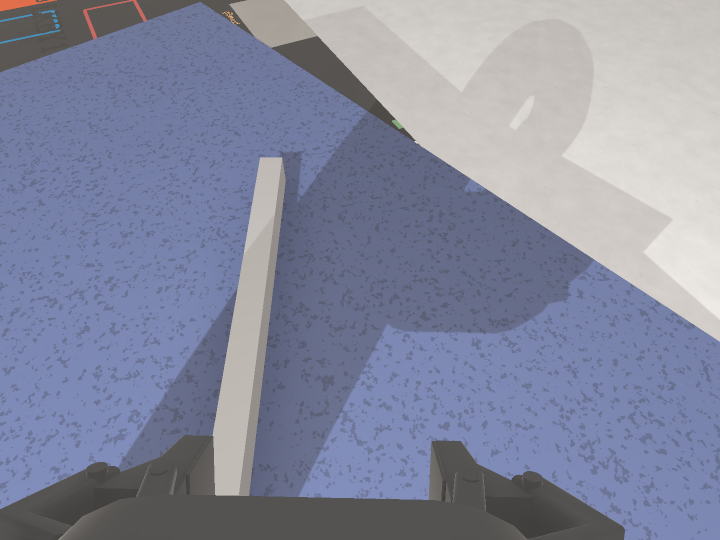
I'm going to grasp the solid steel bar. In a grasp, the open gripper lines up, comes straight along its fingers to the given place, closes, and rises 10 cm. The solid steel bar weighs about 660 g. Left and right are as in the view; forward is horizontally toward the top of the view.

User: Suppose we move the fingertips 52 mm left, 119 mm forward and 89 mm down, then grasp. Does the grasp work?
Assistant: Yes

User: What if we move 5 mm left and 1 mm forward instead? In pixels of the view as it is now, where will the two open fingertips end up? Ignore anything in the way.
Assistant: [197, 463] and [411, 468]

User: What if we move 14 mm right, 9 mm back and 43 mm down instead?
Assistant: [277, 526] and [454, 530]

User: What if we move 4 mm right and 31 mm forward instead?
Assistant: [243, 370] and [432, 374]

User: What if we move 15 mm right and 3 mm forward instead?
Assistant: [267, 459] and [479, 463]

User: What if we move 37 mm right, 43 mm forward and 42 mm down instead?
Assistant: [344, 385] and [494, 388]

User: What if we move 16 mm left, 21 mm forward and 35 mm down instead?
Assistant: [204, 432] and [370, 436]

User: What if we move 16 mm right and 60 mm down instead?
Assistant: [291, 507] and [450, 510]

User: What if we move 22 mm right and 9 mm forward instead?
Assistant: [290, 440] and [498, 444]
